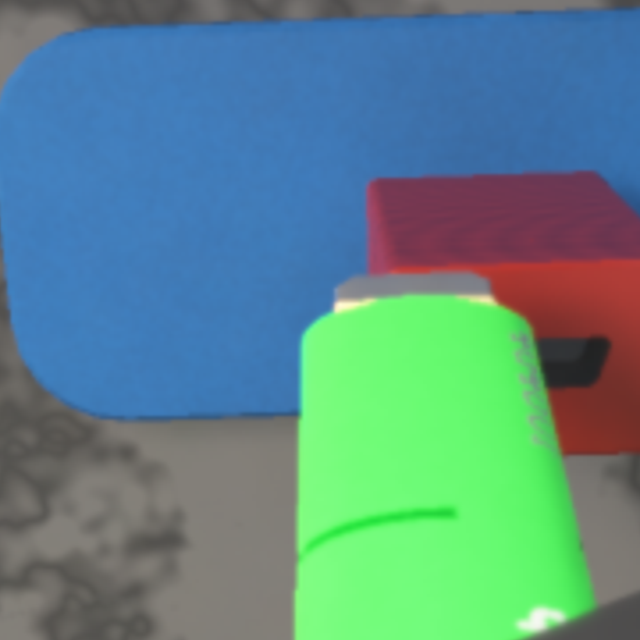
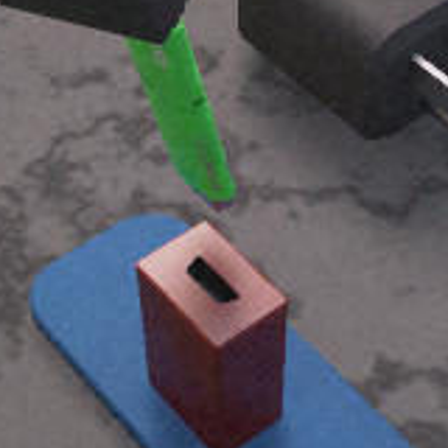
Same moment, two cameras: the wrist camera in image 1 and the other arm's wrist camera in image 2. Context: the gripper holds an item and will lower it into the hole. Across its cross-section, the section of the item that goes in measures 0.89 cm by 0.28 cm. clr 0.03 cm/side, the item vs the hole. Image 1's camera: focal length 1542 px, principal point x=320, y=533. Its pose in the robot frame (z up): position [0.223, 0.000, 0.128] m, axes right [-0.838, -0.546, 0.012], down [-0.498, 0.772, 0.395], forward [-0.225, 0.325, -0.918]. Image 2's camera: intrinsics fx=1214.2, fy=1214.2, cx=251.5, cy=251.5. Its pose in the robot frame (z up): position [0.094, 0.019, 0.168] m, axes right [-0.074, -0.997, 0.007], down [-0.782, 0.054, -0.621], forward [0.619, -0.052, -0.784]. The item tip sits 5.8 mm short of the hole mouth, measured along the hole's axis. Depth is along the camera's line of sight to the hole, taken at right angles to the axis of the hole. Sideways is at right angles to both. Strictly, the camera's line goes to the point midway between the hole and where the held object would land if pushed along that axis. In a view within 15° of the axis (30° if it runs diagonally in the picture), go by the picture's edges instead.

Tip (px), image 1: x=412, y=290
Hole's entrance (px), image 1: x=536, y=364
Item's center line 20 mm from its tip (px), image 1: x=432, y=478
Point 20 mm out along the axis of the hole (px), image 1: x=591, y=478
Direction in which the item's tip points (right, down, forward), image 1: [0.00, -0.58, 0.82]
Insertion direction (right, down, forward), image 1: [-0.01, -0.40, 0.92]
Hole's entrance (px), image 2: x=211, y=281
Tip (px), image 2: x=210, y=196
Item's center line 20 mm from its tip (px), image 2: x=179, y=108
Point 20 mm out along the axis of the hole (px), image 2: x=208, y=185
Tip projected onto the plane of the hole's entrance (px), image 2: x=211, y=222
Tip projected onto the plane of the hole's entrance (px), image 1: x=405, y=267

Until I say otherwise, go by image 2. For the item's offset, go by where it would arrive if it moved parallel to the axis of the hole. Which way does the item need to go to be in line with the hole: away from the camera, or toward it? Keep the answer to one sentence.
It needs to go toward the camera.

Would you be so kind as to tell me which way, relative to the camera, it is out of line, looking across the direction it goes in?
Away from the camera

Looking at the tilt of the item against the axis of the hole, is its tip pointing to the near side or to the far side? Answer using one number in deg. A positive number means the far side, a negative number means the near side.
6

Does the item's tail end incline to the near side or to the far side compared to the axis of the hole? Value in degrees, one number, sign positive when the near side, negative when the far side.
6

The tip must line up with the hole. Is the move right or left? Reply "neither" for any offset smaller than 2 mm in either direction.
neither

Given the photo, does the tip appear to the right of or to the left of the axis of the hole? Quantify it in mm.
0.3 mm right

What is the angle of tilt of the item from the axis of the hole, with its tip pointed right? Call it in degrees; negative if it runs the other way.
10
